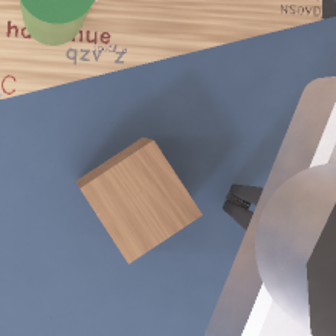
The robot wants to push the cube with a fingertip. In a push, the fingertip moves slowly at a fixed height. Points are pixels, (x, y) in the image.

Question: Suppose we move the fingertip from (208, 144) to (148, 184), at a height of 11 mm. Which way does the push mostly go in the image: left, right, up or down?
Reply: left

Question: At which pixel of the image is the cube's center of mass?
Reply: (136, 197)

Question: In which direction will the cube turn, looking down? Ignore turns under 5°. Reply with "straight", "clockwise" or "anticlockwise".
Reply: straight
